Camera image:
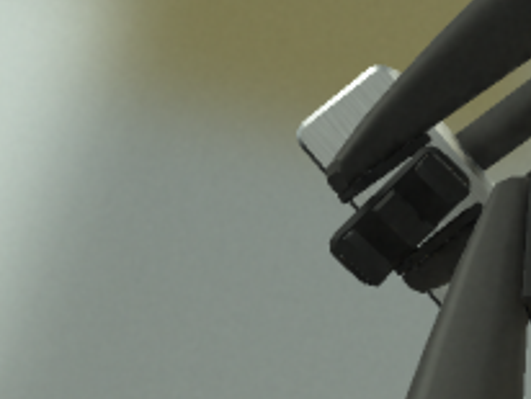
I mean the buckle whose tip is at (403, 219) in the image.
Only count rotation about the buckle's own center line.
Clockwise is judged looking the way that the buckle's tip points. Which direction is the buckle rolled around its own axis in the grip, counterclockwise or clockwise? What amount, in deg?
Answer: 8.7° clockwise
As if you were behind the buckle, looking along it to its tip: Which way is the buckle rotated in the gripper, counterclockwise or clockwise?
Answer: clockwise
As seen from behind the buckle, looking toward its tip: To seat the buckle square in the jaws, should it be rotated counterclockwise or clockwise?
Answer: counterclockwise
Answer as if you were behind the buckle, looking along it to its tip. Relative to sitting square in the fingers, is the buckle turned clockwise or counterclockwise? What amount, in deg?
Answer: 8.7° clockwise
